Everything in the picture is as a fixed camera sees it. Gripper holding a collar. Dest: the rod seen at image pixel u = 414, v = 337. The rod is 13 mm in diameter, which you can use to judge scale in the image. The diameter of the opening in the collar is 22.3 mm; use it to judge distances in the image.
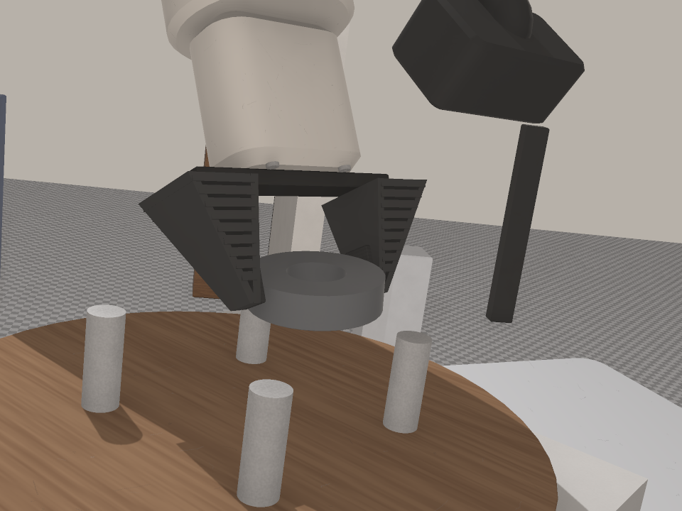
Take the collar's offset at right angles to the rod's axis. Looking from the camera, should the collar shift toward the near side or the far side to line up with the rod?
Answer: Near side
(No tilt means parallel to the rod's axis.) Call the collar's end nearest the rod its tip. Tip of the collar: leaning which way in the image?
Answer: Right
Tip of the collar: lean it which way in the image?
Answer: Left
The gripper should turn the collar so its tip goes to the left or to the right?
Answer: So the tip goes to the left.
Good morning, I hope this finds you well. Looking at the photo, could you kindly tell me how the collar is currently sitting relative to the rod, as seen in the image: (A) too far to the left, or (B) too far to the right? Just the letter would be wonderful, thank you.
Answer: A
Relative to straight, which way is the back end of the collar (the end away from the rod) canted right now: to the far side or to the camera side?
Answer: Camera side
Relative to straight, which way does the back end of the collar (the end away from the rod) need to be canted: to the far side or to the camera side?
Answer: Far side
